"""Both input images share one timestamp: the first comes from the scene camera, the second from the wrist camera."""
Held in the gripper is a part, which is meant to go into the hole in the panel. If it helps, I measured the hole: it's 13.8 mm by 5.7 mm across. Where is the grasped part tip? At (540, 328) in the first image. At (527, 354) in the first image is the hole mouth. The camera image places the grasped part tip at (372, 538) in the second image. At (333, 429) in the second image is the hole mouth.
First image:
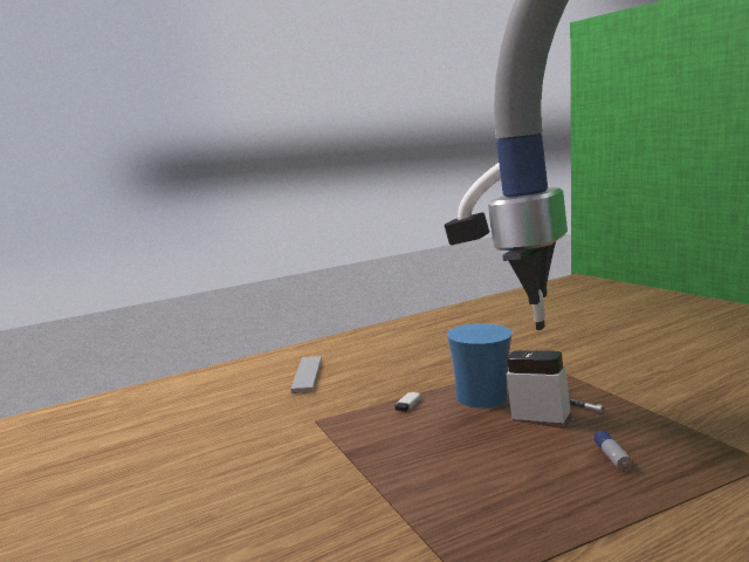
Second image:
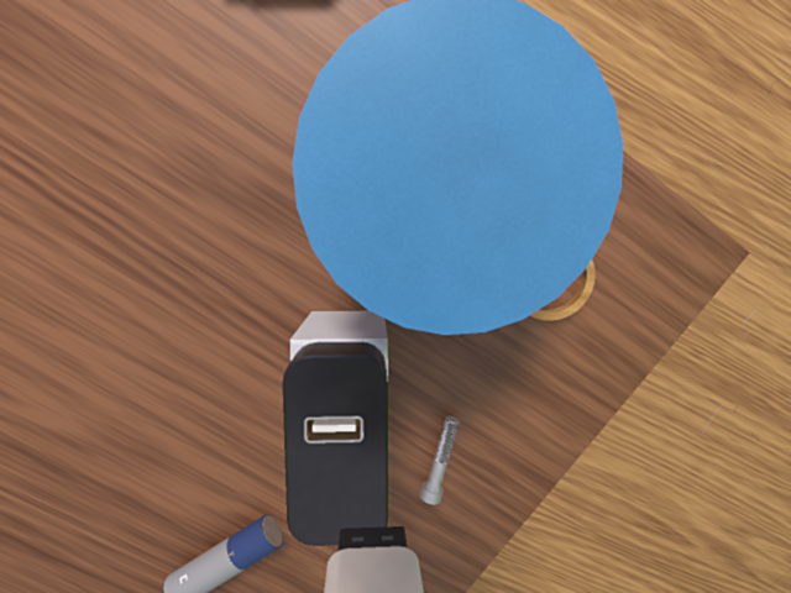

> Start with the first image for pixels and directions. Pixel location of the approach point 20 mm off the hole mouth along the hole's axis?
(525, 335)
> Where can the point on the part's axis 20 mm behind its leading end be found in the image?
(538, 308)
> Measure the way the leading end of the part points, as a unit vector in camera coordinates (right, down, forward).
[0.15, 0.98, 0.16]
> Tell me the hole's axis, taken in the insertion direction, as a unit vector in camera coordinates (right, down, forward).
[0.15, 0.97, 0.17]
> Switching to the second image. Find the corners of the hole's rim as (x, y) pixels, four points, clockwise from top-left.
(306, 419), (360, 418), (361, 439), (306, 440)
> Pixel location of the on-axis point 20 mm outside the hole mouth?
(326, 467)
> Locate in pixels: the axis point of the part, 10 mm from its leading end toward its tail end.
(373, 572)
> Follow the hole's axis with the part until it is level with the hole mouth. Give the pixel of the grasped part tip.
(372, 478)
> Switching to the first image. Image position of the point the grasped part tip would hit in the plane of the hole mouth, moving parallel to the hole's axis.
(543, 351)
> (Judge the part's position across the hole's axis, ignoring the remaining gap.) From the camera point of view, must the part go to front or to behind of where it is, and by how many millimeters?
To front, 4.9 mm
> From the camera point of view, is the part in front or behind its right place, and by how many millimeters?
Behind, 4.9 mm
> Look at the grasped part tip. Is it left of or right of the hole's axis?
Right
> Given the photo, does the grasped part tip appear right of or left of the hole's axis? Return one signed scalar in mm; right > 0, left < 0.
15.8
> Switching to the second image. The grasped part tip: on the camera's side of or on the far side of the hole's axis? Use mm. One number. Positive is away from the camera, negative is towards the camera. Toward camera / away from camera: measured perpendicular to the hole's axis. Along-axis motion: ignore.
12.5
